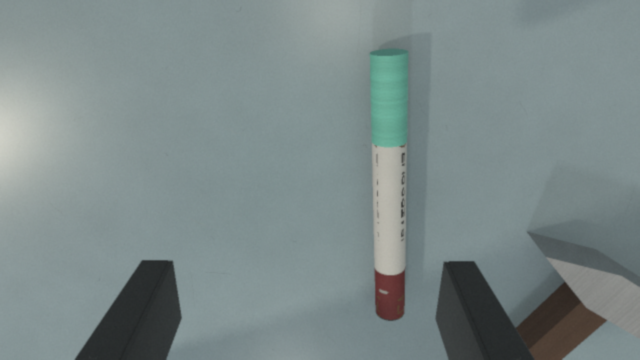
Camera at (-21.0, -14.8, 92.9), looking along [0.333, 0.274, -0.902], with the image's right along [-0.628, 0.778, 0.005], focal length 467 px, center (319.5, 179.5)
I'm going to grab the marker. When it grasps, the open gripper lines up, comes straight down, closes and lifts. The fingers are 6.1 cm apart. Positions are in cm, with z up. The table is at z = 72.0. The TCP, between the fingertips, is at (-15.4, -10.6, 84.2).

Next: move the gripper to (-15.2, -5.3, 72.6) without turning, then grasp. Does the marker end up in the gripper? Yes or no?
Yes

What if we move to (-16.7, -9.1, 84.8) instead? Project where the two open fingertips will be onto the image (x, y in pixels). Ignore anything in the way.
(256, 306) and (531, 307)
